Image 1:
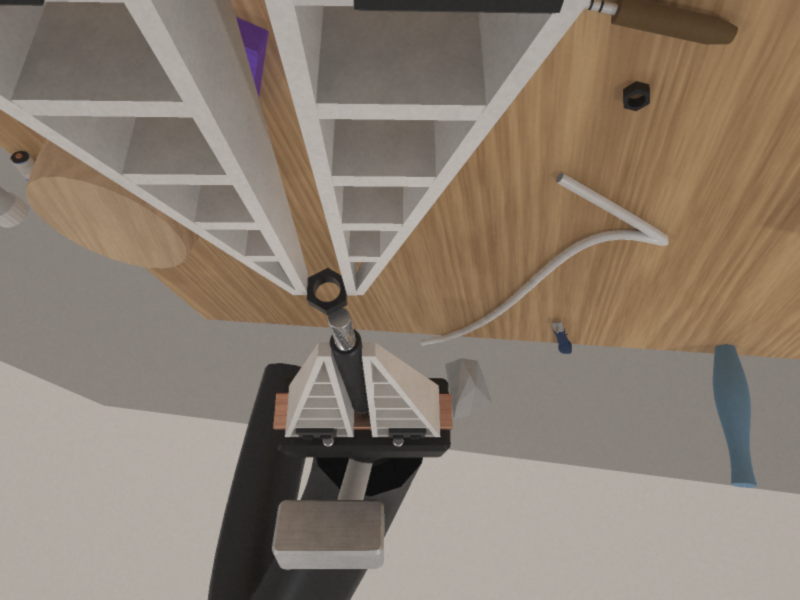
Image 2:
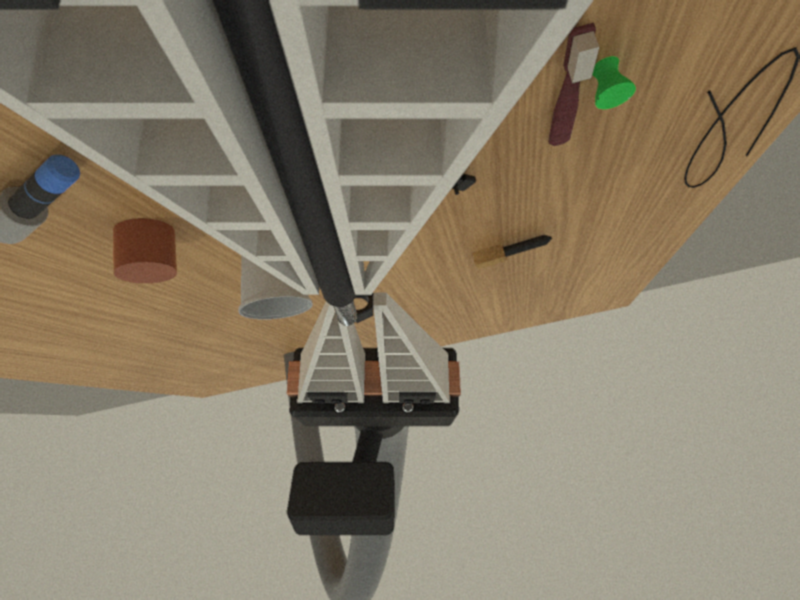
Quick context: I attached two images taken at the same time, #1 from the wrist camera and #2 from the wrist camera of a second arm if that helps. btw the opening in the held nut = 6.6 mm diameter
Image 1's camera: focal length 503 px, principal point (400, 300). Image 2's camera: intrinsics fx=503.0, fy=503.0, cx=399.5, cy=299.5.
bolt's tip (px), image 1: (339, 317)
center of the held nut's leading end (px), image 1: (328, 294)
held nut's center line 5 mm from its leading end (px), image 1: (326, 288)
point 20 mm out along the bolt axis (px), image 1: (330, 285)
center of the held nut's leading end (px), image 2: (357, 299)
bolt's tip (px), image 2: (347, 317)
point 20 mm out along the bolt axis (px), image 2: (353, 337)
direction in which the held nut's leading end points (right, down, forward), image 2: [0.03, -0.47, -0.88]
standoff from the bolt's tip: 0.7 mm
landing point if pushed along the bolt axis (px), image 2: (357, 298)
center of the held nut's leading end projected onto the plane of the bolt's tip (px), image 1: (329, 295)
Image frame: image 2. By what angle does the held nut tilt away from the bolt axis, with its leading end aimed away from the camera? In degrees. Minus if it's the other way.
5.7
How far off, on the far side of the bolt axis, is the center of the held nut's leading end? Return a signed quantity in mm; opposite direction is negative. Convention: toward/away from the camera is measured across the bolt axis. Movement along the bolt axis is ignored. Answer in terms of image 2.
5.0
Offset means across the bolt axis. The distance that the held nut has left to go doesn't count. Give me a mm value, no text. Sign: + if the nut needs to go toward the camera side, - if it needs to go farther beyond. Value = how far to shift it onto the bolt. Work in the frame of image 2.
5.0
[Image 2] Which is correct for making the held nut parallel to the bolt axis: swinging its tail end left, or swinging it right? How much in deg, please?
right, 3.3 degrees
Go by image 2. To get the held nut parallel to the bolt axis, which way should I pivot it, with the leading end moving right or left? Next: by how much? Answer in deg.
left, 3.3 degrees
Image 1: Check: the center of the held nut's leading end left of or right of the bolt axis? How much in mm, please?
left, 1.0 mm
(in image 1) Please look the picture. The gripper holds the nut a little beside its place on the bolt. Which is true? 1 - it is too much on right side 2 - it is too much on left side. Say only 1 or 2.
2
